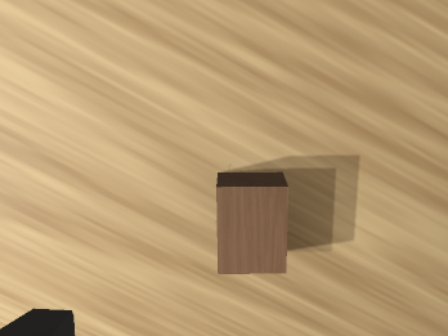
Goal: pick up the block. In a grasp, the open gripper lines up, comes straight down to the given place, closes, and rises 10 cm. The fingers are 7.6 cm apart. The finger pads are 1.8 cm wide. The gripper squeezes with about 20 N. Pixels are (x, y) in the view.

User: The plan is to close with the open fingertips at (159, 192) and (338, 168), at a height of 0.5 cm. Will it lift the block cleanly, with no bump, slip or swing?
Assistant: Yes.
